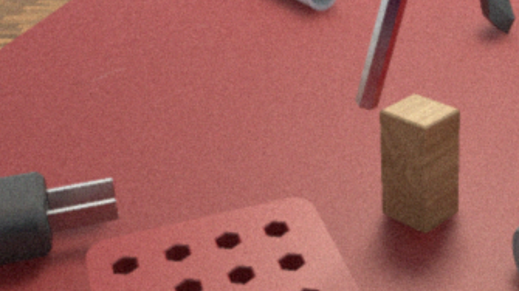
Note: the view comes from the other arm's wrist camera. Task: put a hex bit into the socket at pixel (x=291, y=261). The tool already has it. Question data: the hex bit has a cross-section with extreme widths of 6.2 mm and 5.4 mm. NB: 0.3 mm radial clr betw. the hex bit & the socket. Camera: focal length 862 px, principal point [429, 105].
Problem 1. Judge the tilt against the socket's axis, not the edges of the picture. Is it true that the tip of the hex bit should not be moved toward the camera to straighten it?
Yes
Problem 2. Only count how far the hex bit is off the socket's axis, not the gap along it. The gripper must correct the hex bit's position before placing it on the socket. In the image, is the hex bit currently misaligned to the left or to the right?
To the right
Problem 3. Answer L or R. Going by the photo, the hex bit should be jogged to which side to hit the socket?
L
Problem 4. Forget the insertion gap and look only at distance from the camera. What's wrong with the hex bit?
Too far from the camera.
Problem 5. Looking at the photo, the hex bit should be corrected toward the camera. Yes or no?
Yes
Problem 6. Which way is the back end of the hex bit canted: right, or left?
It's canted right.
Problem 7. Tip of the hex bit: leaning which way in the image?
Left
